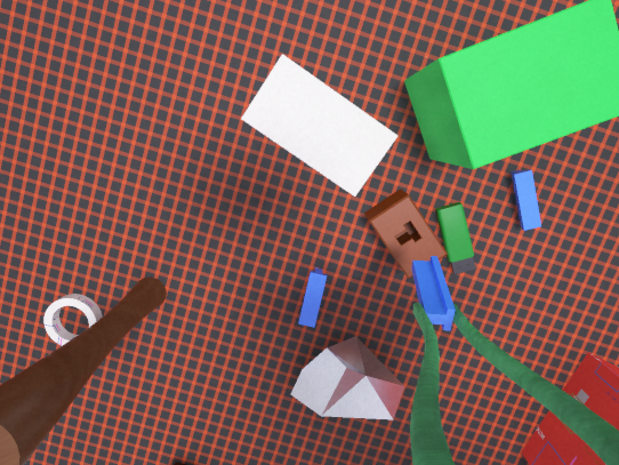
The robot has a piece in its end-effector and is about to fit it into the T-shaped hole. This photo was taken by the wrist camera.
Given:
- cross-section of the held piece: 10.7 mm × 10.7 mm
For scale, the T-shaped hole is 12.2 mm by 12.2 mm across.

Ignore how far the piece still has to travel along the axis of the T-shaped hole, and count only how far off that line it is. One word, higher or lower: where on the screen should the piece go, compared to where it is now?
higher
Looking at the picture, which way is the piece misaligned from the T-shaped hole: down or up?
Down
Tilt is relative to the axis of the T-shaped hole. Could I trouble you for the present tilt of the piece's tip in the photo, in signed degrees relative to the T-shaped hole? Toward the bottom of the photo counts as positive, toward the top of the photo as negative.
-17°
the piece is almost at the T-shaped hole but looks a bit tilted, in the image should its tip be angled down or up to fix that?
its tip should be angled down.
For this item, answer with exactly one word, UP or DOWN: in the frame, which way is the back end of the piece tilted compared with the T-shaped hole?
DOWN
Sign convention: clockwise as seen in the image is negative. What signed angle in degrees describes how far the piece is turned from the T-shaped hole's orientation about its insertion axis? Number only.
-36
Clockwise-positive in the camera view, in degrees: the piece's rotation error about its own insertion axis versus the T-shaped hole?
36°
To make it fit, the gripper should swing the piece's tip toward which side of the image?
Left
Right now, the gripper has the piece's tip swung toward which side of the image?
Right
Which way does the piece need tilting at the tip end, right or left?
Left
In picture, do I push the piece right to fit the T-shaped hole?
Yes
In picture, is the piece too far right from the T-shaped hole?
No
